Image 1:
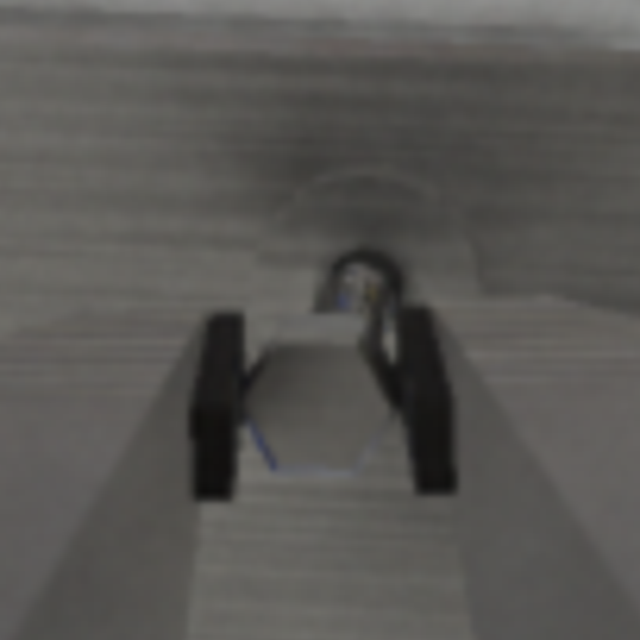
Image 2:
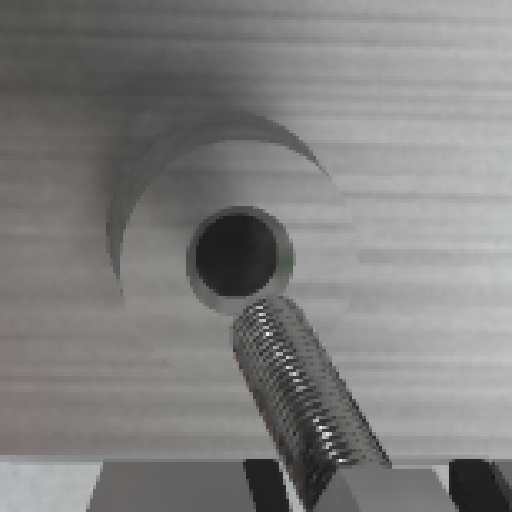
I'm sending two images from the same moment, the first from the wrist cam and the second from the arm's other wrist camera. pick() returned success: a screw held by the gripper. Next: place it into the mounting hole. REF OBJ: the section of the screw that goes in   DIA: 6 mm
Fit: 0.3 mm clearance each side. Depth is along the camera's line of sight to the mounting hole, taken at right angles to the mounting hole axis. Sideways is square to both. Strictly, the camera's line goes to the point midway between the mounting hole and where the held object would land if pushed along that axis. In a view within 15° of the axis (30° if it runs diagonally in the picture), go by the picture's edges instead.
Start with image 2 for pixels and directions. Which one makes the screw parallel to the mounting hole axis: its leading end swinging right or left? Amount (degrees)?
0°
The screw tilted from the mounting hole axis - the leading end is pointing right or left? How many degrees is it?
0°
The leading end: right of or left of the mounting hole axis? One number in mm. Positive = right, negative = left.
-0.5
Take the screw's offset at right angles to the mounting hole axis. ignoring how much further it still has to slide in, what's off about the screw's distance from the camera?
it's too far
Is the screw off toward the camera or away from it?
away
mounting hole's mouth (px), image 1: (364, 289)
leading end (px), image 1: (355, 302)
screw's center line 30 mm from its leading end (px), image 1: (319, 398)
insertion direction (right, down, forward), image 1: [0.08, -0.22, 0.97]
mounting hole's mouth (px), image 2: (239, 261)
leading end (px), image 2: (269, 333)
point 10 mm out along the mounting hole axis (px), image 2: (270, 320)
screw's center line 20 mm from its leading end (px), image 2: (349, 490)
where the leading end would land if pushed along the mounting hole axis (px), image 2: (238, 274)
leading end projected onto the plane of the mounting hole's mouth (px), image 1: (365, 277)
